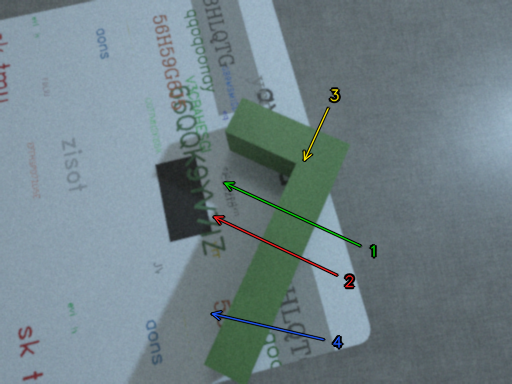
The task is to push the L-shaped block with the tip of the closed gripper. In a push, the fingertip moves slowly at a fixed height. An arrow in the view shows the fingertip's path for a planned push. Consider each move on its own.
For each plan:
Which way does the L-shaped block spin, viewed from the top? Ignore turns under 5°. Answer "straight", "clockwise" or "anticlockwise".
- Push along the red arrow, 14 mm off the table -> clockwise
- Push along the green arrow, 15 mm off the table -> anticlockwise
